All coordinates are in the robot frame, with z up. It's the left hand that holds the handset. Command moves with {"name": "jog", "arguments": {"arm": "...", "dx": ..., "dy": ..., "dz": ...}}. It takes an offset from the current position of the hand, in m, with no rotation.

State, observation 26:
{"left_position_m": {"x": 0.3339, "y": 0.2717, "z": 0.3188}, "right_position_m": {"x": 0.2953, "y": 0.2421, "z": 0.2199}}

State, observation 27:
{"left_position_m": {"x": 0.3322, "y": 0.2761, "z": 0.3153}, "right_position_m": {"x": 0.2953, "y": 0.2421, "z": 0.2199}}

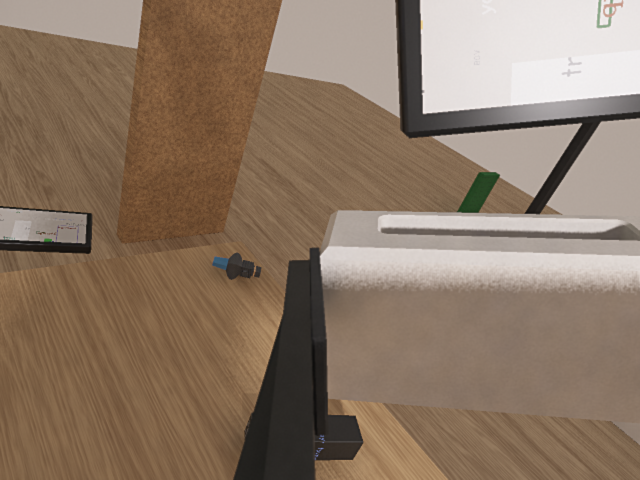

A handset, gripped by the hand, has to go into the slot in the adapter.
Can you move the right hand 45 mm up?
{"name": "jog", "arguments": {"arm": "right", "dx": 0.0000, "dy": 0.0000, "dz": 0.0450}}
